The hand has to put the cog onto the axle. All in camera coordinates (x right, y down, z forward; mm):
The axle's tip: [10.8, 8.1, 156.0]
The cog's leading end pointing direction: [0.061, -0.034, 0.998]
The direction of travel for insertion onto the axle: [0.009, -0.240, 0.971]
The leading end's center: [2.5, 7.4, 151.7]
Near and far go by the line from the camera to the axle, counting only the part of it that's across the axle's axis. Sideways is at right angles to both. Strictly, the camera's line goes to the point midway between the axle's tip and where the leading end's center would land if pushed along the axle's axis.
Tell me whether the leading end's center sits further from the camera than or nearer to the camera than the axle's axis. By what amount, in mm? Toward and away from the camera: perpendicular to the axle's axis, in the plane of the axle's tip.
nearer, 2.7 mm
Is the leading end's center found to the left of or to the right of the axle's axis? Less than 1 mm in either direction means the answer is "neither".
left
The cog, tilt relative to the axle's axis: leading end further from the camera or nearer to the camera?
further
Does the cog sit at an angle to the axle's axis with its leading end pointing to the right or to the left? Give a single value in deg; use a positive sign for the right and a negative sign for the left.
2
